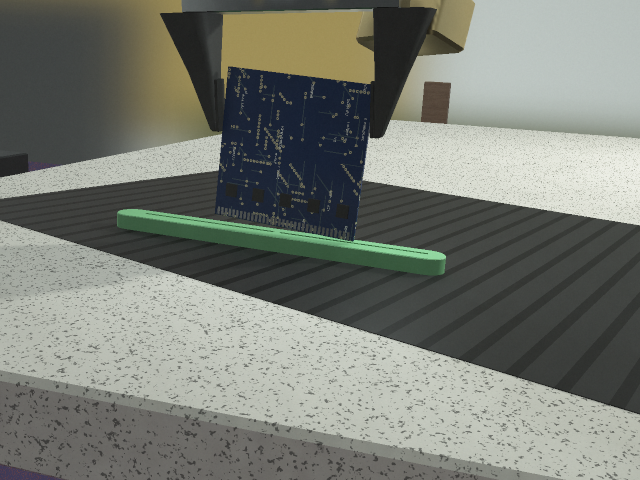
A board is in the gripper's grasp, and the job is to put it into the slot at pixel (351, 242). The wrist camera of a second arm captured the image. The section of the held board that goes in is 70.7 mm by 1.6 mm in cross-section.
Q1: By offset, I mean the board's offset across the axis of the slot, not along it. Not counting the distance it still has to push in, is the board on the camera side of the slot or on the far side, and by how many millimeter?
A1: On the far side, 10 mm.
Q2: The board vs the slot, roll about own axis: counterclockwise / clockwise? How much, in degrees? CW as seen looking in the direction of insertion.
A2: 0.0°
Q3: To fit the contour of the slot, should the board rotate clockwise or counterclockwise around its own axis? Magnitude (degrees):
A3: 0.0°
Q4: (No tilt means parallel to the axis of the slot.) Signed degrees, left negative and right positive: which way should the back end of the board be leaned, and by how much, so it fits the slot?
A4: -4.0°
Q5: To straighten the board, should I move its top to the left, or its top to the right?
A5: Top to the left
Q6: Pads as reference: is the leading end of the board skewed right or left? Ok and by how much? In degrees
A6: 6.0° left
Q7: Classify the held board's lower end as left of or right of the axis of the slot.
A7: Left
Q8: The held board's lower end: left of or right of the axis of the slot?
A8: Left
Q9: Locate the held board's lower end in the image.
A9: (282,227)
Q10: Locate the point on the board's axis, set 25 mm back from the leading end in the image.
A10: (288,174)
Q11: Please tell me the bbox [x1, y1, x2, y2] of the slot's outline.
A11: [280, 232, 425, 253]
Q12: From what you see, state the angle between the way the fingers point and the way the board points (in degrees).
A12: 7.5
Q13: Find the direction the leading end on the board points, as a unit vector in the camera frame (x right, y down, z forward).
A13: [-0.12, 0.97, 0.22]
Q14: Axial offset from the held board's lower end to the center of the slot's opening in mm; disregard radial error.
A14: 3 mm
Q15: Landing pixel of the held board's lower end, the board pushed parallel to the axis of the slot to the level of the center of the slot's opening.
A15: (281,233)
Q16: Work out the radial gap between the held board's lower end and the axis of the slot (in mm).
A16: 34
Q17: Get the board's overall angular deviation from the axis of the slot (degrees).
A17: 4.2
